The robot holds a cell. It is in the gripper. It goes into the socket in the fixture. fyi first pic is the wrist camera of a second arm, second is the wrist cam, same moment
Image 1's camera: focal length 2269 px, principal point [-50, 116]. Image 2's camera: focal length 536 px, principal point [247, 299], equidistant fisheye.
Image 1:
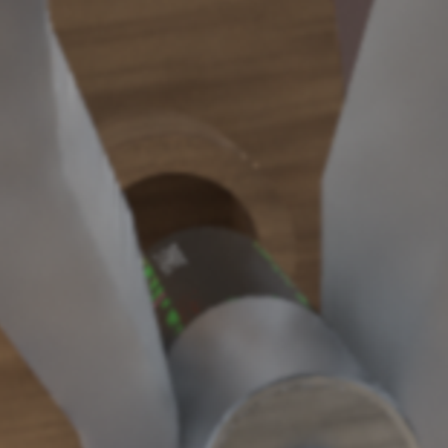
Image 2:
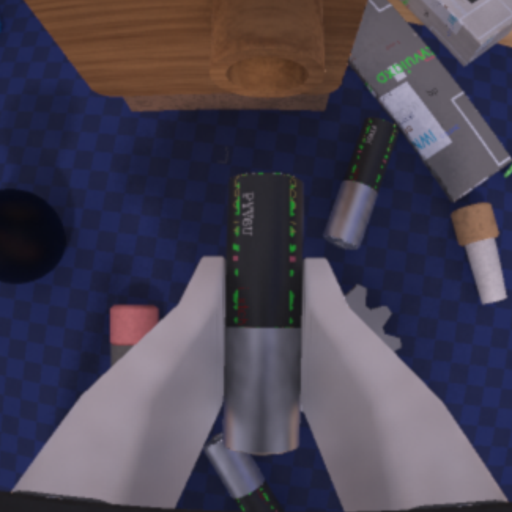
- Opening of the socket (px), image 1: [173, 257]
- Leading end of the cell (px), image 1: [204, 308]
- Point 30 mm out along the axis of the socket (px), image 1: [219, 330]
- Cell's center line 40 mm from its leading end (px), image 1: [286, 440]
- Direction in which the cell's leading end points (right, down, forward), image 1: [-0.03, -0.14, 0.99]
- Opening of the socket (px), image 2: [267, 75]
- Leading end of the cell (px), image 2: [265, 181]
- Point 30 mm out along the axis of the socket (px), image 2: [265, 220]
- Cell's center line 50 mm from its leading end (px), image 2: [260, 445]
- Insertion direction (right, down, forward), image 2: [0.02, -1.00, 0.03]
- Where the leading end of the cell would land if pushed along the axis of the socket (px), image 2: [266, 75]
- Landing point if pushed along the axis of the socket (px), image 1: [171, 256]

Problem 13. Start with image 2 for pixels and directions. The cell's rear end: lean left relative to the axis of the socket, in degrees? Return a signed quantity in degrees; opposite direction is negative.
0
